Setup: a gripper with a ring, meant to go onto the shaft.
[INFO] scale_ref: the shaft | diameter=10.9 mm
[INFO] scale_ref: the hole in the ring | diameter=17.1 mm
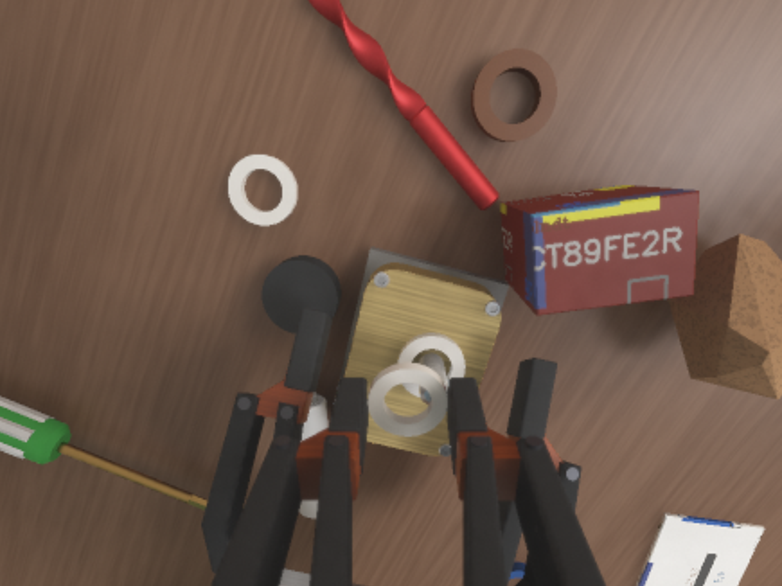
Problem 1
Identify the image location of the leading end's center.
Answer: [407, 396]
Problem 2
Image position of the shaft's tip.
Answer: [434, 394]
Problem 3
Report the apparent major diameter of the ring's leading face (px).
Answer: 78 px
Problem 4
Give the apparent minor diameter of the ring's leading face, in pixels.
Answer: 66 px
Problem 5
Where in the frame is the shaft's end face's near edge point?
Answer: [433, 385]
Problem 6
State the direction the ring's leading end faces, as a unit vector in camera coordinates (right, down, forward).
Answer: [0.00, -0.45, 0.89]
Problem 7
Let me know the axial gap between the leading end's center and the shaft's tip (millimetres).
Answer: 3 mm
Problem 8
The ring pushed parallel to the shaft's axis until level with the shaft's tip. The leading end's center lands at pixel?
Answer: [407, 392]
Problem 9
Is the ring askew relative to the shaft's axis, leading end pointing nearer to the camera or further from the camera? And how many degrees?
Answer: Nearer, 7°
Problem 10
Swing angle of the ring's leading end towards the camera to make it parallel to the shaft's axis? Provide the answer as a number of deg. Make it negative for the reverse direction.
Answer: -7
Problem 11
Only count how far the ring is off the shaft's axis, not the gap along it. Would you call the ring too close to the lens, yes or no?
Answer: Yes
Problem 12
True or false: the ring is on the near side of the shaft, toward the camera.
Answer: True
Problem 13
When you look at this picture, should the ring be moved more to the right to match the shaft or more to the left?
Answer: right
